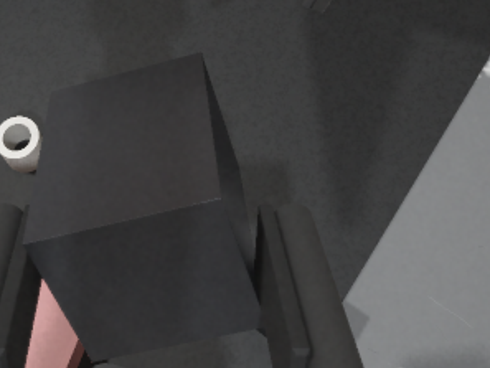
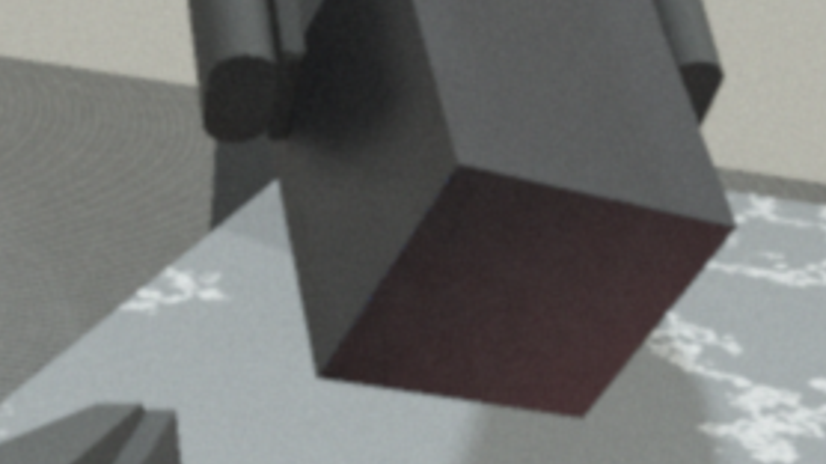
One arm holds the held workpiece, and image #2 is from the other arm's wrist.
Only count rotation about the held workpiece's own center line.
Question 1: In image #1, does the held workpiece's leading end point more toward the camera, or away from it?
away
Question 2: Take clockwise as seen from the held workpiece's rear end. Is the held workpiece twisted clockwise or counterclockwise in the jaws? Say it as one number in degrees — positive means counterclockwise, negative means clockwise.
17
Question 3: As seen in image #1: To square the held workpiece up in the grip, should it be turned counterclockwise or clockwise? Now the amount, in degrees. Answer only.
17° clockwise
